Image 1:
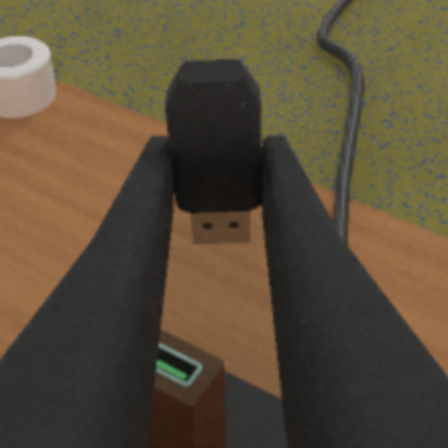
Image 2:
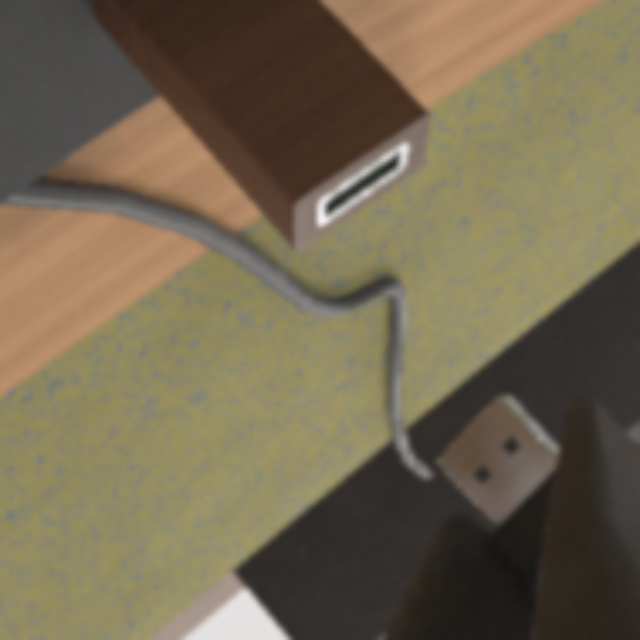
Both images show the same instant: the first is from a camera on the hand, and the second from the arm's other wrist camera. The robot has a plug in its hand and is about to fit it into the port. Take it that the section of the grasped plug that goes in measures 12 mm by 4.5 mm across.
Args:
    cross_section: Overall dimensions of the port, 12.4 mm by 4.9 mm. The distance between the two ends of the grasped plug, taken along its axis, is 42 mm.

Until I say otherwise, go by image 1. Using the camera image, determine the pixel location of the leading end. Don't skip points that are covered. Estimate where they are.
(222, 236)
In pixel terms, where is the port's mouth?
(169, 362)
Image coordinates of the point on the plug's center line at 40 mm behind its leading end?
(211, 81)
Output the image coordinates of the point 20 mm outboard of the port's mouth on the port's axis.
(164, 303)
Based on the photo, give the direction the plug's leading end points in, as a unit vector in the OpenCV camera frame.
[0.06, 0.76, 0.65]
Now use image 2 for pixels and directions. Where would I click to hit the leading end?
(472, 427)
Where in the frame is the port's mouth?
(362, 184)
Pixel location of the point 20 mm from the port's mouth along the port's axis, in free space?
(466, 298)
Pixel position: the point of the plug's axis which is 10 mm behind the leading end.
(524, 484)
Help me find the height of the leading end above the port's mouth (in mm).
30.4 mm
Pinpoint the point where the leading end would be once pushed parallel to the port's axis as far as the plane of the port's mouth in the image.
(324, 258)
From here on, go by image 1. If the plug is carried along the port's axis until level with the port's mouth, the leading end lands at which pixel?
(224, 330)
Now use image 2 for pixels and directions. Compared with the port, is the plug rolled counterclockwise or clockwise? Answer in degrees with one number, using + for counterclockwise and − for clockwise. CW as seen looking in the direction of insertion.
31
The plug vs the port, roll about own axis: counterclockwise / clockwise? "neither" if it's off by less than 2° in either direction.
counterclockwise
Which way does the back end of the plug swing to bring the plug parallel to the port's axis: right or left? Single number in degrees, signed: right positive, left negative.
-1
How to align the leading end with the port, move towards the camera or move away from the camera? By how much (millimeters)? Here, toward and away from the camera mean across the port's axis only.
towards, 11.3 mm
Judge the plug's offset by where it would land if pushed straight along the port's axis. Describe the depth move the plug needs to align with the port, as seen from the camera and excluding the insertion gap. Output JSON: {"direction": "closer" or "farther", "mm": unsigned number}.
{"direction": "closer", "mm": 11.3}
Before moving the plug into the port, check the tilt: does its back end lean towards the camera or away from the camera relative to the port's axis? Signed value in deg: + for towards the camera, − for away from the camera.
3
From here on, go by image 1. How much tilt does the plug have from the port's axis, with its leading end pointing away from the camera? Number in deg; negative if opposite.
2
